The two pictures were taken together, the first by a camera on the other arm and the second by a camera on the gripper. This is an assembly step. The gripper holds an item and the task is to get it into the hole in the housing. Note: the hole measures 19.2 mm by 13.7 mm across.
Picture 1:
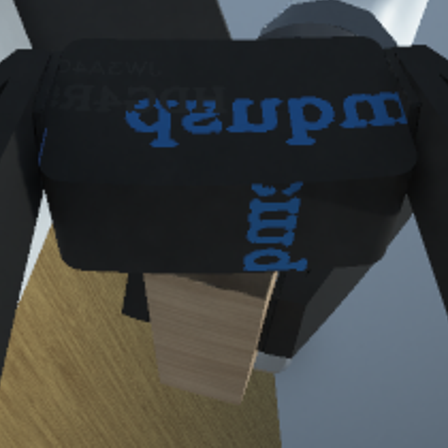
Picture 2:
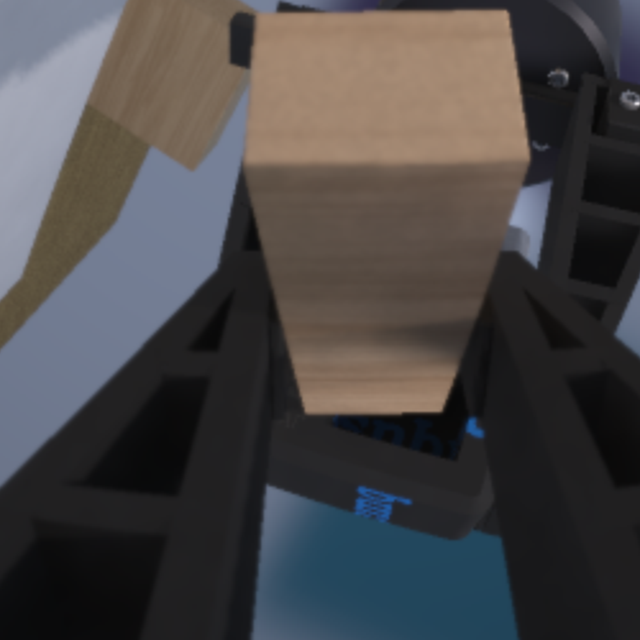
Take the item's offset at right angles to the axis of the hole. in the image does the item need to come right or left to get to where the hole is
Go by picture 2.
right
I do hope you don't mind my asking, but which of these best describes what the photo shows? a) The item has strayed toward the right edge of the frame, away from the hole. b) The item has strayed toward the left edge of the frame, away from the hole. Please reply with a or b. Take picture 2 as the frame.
b
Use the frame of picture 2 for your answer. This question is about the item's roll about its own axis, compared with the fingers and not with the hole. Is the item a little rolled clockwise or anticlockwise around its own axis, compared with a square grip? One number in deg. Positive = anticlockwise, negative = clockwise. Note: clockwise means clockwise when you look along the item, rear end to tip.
0
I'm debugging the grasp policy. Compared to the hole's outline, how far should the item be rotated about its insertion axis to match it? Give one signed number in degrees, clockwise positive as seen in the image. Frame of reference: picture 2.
18°
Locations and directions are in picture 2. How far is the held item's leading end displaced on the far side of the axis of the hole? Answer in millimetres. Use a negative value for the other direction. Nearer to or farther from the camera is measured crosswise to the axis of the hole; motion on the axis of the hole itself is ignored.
0.7
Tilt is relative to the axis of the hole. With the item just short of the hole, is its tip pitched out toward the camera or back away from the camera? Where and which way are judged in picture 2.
Back away from the camera
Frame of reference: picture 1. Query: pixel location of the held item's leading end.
[216, 247]
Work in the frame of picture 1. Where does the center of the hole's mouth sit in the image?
[255, 215]
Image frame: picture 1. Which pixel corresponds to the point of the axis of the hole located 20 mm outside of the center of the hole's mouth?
[247, 285]
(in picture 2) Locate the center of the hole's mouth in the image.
[404, 401]
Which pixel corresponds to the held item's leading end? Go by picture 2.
[373, 370]
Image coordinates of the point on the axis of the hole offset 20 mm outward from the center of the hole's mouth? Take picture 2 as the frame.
[416, 345]
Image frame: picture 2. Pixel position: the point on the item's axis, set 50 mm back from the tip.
[380, 205]
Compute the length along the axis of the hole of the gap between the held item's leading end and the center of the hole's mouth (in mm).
8.1 mm
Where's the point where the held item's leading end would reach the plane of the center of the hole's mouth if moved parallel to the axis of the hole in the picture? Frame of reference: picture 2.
[370, 391]
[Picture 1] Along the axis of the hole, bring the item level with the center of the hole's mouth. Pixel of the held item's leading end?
[218, 216]
